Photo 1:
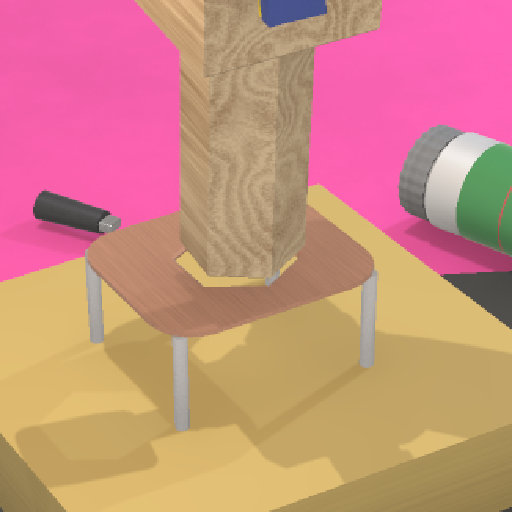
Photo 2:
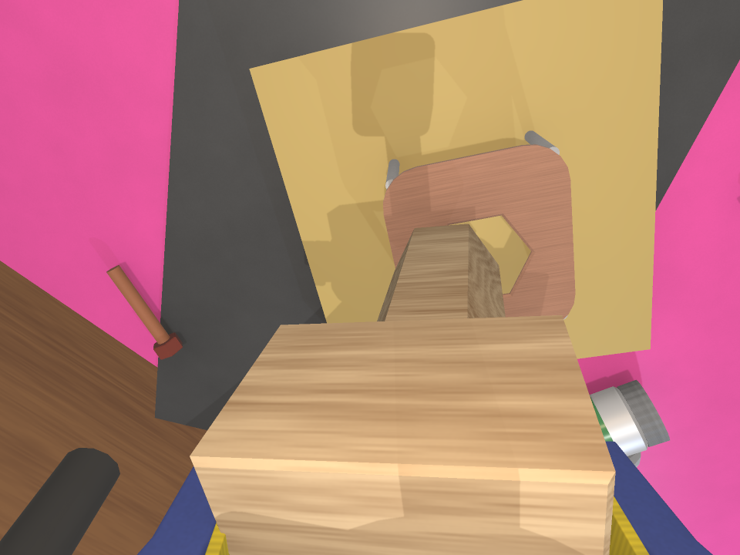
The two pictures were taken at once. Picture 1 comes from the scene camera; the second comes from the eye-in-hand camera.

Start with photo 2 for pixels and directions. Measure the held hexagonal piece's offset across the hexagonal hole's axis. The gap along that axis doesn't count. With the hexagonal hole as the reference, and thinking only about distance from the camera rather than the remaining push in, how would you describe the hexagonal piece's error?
Closer to the camera than the target
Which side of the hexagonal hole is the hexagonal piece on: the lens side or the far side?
the lens side
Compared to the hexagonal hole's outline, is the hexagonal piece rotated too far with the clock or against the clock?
with
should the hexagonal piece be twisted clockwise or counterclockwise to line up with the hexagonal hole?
counterclockwise
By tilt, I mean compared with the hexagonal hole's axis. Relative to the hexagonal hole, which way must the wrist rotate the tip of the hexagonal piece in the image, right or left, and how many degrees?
Left, 6 degrees
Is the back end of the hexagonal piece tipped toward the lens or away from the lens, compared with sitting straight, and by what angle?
Toward the lens, 3°
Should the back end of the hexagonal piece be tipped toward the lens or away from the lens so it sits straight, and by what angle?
Away from the lens, 3°
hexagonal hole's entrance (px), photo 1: (236, 256)
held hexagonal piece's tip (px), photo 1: (242, 246)
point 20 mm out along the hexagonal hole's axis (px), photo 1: (236, 203)
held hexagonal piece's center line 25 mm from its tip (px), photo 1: (243, 183)
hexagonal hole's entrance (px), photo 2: (480, 261)
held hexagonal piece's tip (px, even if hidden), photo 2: (445, 267)
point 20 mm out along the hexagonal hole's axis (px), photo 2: (488, 283)
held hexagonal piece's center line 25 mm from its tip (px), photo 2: (441, 297)
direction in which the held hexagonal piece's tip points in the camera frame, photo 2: [0.19, -0.42, 0.89]
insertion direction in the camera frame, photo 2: [0.07, -0.44, 0.89]
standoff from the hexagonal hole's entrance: 13.2 mm
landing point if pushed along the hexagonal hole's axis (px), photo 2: (443, 253)
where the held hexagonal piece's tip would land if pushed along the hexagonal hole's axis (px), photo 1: (242, 280)
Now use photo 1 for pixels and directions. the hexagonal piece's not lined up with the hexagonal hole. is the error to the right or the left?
to the right
